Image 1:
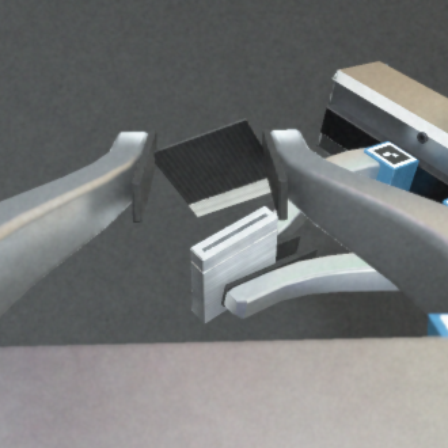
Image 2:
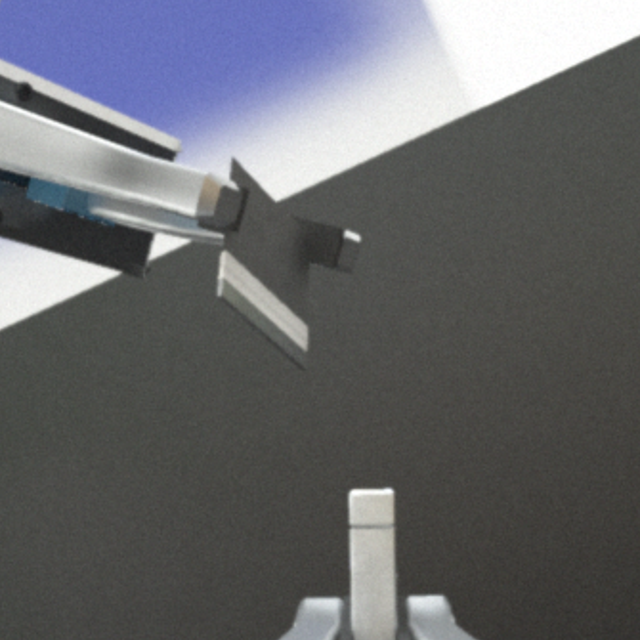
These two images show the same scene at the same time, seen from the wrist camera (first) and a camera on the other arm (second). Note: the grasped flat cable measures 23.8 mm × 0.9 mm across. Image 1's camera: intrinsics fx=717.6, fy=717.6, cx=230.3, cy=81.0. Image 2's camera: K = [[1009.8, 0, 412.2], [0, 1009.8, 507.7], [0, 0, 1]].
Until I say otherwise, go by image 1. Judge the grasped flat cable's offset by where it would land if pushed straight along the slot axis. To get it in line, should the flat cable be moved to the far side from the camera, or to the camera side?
To the far side from the camera, 21.7 mm.
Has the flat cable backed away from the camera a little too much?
No
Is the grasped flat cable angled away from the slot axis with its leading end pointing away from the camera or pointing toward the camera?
away
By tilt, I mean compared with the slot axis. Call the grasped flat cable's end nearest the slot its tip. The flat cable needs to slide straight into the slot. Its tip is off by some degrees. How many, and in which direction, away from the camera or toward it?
17.3 degrees, away from the camera.
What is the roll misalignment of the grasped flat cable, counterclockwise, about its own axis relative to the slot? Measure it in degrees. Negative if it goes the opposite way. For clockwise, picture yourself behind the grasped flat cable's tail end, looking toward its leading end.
-32.6
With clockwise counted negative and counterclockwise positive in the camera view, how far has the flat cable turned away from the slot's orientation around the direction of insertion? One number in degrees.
-32.6°
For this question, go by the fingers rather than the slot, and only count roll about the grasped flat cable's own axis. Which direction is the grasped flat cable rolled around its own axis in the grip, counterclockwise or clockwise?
counterclockwise
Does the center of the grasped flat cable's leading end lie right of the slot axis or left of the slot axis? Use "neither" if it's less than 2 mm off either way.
right
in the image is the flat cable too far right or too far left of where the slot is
too far right
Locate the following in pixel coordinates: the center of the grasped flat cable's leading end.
(246, 208)
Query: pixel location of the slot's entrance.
(235, 231)
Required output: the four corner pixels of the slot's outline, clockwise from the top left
(201, 248), (264, 212), (267, 215), (204, 251)
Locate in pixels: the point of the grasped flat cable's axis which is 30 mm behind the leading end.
(202, 144)
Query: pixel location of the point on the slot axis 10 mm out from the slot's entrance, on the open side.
(235, 207)
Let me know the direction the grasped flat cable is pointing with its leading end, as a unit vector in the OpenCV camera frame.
[0.35, 0.61, 0.72]
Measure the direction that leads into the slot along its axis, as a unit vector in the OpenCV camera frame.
[-0.01, 0.84, 0.54]
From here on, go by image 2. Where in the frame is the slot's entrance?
(372, 497)
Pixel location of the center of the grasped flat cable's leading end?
(263, 334)
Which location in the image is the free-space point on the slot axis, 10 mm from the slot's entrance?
(371, 436)
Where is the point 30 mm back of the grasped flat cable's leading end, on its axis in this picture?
(271, 211)
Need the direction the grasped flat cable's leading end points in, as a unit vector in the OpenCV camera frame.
[0.03, 0.87, -0.50]
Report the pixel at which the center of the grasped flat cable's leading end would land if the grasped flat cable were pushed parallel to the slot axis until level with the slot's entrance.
(265, 504)
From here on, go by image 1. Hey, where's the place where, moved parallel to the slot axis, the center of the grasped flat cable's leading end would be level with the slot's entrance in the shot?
(244, 287)
